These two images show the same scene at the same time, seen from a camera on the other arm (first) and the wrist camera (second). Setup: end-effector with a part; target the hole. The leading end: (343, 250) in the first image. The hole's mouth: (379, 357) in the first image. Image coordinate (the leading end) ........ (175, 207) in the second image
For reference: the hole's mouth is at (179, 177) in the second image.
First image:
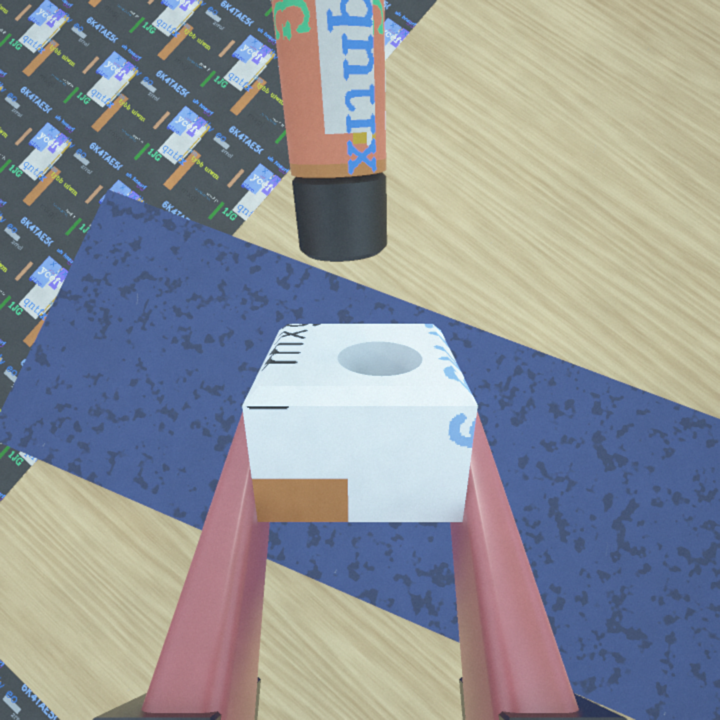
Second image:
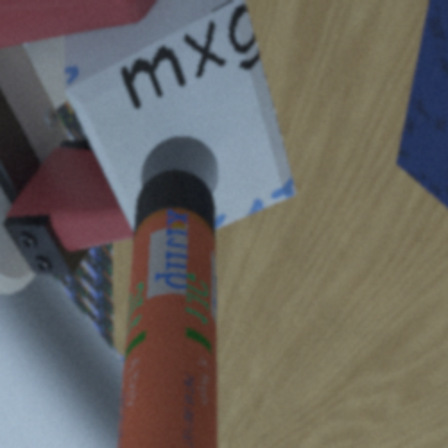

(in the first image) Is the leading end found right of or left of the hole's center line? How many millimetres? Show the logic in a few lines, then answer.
Leading end at (343, 250), hole at (379, 357)
Gap along the axis ≈ 20.6 mm
Pushed straight in, it lands at (345, 357)
Its miss has a component of 34.4 px left
Scale that way ≈ 5.07 px/mm
Offset = 34.4 / 5.07 = 6.8 mm
Final answer: 6.8 mm left

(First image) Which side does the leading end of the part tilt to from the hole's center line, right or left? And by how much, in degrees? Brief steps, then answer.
Leading end at (343, 250)
30 mm back along its center line: (330, 41)
If it were straight, that would be at (340, 45)
The difference has a component of 8.8 px left
At about 6.87 px/mm, that's 8.8 / 6.87 = 1.3 mm
Its rear end leans asin(1.3 / 30) = 2° that way, so its leading end points right
Final answer: 2° right

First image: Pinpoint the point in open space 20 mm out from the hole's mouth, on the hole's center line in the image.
(381, 254)

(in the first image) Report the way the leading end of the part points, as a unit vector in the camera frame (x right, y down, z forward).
[0.04, 0.87, 0.49]

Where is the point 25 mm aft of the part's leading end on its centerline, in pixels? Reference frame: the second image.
(172, 292)

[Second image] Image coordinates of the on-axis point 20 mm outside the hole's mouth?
(187, 235)

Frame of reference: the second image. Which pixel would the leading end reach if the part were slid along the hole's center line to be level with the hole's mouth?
(167, 147)

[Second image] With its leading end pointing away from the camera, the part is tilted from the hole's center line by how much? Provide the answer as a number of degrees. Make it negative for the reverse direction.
1
